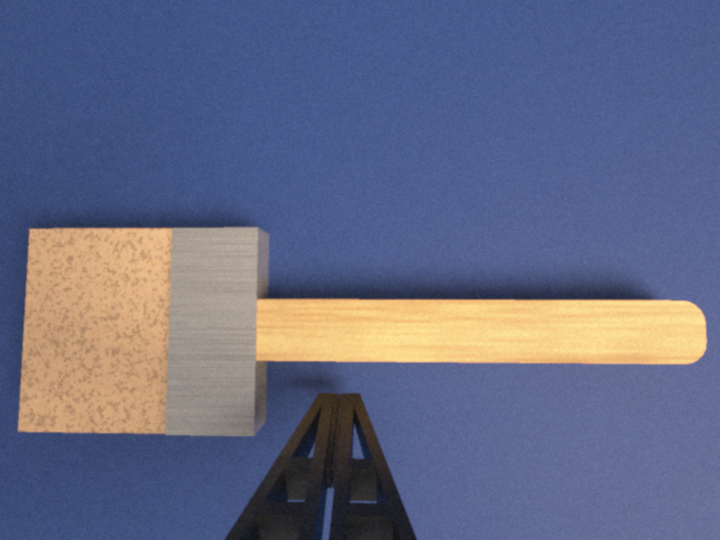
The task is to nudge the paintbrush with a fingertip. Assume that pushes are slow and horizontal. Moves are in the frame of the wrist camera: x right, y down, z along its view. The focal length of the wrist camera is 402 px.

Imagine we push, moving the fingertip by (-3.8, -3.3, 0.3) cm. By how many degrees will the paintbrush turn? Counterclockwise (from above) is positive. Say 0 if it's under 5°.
0
